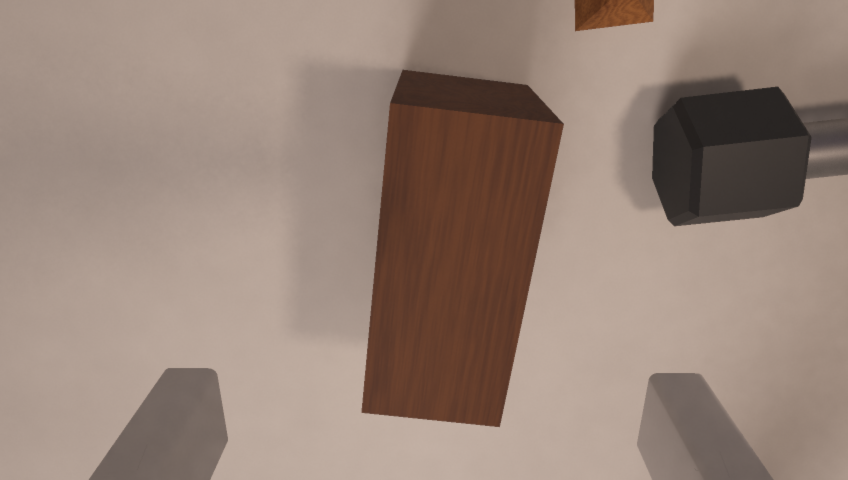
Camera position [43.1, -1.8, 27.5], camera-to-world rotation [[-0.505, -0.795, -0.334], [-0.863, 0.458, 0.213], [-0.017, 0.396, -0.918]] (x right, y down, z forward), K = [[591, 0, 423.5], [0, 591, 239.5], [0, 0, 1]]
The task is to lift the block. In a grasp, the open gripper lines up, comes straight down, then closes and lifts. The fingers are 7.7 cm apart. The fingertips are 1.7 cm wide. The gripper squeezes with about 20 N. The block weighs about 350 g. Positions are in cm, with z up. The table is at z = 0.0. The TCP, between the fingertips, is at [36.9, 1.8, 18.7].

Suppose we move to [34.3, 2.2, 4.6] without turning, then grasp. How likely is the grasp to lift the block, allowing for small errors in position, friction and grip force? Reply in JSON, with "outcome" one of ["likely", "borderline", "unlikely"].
{"outcome": "likely"}

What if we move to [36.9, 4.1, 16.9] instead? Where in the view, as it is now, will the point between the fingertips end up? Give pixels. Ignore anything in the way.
[340, 396]

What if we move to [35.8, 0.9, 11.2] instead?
[476, 260]

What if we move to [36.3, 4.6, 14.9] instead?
[350, 371]

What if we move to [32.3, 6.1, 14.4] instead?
[384, 479]
